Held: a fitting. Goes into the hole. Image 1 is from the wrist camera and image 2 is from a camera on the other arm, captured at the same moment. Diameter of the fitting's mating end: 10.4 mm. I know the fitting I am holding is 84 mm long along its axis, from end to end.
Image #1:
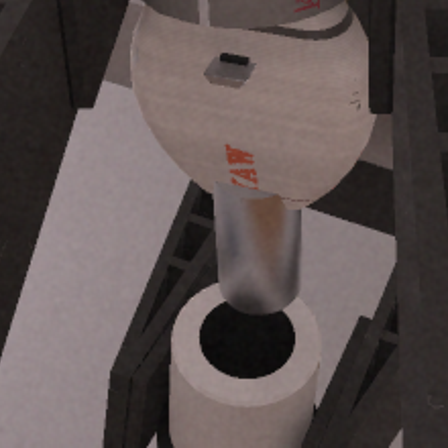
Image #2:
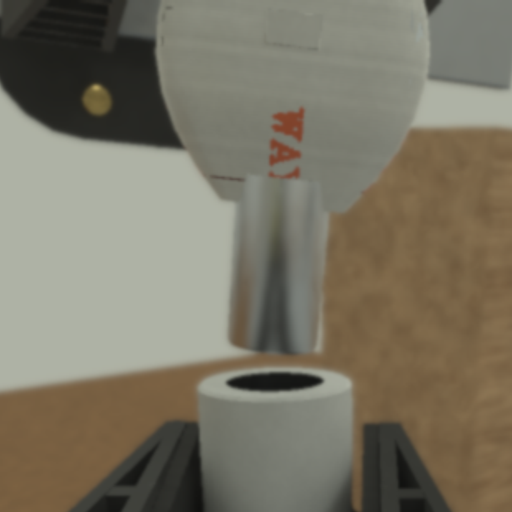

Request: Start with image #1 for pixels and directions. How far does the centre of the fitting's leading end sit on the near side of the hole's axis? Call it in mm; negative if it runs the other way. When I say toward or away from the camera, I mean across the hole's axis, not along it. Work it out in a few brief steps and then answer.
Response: Image #1: tip at (260, 283), hole at (247, 336)
Image #2: tip at (272, 345), hole at (275, 381)
Let g be the gap along the axis, d the offset away from image #1's camera, and s the offset to the right in image #1
s ≈ 1.1 mm
In image #1 it looks 6.2 mm out along the axis: 0.61 g + 0.79 d = 6.2
In image #2 it looks 4.1 mm out along the axis: 0.98 g - 0.2 d - 0.04 s = 4.1
Solving: g = 5.0 mm, d = 4.0 mm
=> -4.0

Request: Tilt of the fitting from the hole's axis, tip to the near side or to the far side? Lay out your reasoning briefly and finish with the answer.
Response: Tip at (260, 283)
30 mm back along its center line: (253, 87)
If it were straight, that would be at (277, 98)
The difference has a component of 10.4 px to the far side
At about 6.01 px/mm, that's 10.4 / 6.01 = 1.7 mm
Its tail end leans asin(1.7 / 30) = 3° that way, so its tip points to the near side
=> near side

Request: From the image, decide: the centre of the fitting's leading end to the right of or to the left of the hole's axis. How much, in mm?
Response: right, 1.1 mm

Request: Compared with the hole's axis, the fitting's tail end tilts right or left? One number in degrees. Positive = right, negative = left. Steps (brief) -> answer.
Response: Tip at (260, 283)
30 mm back along its center line: (253, 87)
If it were straight, that would be at (277, 98)
The difference has a component of 25.6 px left
At about 9.03 px/mm, that's 25.6 / 9.03 = 2.8 mm
Its tail end leans asin(2.8 / 30) = 5° that way, so its tip points right
=> -5
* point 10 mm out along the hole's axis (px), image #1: (252, 281)
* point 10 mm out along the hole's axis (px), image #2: (272, 297)
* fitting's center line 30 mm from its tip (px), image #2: (293, 64)
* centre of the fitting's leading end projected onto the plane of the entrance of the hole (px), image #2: (273, 388)
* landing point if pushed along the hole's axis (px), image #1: (258, 310)

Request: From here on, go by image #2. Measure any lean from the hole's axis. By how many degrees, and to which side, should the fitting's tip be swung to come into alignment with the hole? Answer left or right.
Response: 6 degrees, right

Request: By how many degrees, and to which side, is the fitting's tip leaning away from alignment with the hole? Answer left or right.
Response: 6 degrees, left
